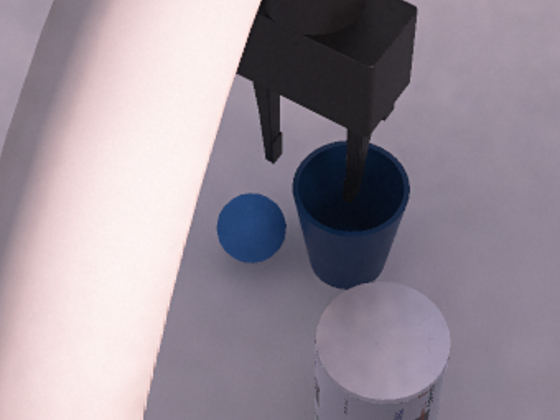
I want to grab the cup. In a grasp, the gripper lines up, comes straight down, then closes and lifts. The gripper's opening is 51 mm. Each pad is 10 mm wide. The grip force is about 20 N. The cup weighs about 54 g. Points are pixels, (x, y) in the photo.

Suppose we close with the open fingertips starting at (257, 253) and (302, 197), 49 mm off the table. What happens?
A finger hits the cup on the way in.
